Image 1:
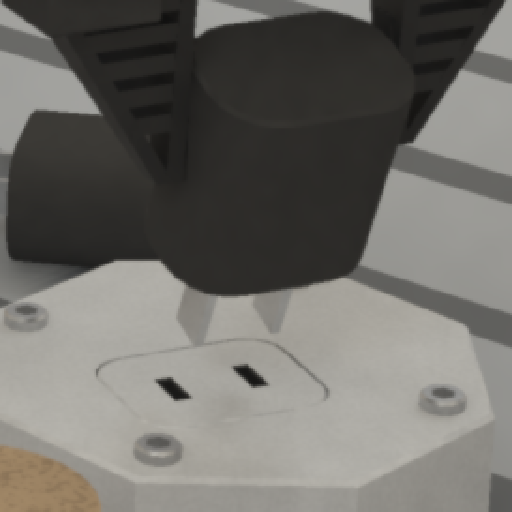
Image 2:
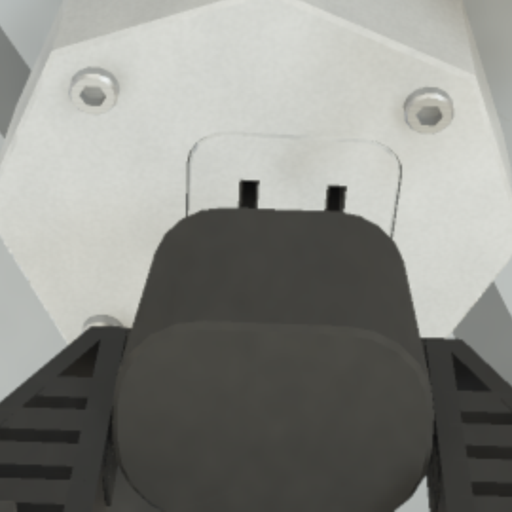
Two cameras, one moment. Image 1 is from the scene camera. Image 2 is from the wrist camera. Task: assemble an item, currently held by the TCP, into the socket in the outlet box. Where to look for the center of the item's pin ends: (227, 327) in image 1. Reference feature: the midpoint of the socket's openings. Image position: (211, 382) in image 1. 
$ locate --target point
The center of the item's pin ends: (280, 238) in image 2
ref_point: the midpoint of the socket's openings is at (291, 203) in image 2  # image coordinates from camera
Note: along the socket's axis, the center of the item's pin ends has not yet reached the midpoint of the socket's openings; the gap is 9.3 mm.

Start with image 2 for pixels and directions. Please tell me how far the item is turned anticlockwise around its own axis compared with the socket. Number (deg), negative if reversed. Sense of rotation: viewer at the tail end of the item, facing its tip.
2
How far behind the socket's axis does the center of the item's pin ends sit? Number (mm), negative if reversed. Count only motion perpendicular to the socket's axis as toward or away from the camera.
-1
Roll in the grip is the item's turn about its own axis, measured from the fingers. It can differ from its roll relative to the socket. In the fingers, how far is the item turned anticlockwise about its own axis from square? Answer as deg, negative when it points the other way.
0
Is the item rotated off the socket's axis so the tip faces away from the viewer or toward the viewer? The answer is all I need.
away
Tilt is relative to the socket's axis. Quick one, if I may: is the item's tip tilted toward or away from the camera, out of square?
Away
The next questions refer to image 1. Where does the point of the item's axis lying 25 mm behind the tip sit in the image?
(263, 202)
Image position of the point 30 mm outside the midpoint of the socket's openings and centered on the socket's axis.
(219, 196)
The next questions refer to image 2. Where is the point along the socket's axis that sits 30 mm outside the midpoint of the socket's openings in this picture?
(288, 357)
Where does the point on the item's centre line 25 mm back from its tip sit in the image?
(276, 316)
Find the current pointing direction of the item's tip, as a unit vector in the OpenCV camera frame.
[0.03, -0.24, 0.97]
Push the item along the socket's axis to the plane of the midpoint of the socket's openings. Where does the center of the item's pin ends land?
(281, 195)
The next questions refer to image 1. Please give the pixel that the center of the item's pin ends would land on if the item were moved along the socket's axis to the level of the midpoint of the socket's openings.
(225, 384)
